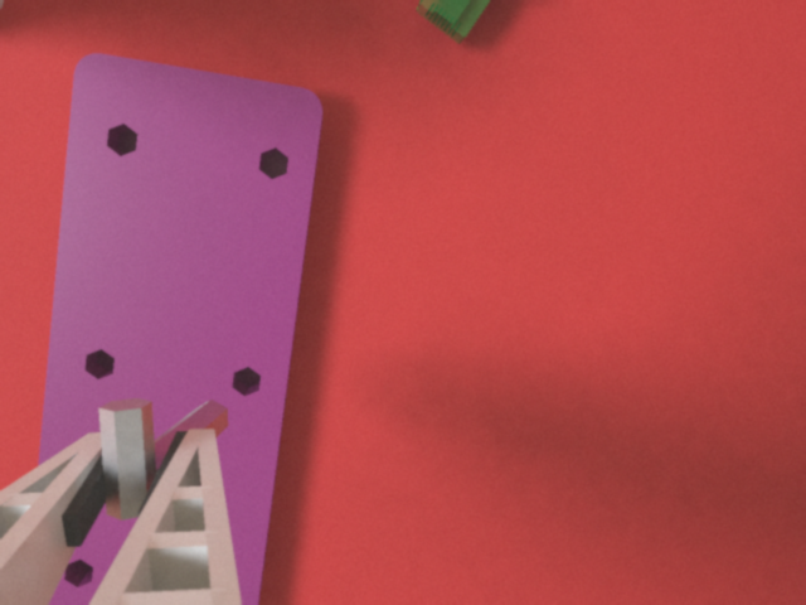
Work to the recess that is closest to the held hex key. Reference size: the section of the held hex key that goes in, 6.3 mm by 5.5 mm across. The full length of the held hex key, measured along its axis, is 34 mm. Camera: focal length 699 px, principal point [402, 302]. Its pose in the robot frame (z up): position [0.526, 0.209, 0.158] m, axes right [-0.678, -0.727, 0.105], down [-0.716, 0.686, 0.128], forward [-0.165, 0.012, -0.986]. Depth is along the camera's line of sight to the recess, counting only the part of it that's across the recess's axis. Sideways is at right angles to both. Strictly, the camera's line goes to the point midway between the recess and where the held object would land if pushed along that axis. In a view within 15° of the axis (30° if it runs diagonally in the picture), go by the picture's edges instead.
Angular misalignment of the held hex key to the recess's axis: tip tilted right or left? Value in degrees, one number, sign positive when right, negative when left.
9
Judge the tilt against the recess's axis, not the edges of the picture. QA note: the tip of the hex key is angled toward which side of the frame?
Right
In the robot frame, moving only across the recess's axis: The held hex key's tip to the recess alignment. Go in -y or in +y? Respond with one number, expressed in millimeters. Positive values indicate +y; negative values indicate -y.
-1
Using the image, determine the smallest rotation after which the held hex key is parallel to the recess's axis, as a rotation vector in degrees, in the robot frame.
[8, -7, 0]
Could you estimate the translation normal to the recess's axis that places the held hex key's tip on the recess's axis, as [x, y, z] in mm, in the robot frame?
[-2.2, -1.3, 0.0]
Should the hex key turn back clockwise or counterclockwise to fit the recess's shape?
clockwise
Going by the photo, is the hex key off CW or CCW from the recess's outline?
It's off 9° CCW.
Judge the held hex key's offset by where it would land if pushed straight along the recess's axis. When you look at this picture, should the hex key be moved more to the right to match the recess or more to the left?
right
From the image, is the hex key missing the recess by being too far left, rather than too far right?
Yes
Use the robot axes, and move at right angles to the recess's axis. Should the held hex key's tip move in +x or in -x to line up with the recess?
-x
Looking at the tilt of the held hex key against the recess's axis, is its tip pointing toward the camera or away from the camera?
Toward
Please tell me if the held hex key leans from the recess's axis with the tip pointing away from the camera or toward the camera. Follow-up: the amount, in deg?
5° toward
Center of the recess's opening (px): [246, 381]
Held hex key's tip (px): [213, 416]
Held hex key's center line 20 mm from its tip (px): [166, 456]
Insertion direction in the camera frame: [-0.10, -0.13, 0.99]
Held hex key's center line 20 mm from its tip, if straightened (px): [190, 456]
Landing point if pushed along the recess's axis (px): [234, 378]
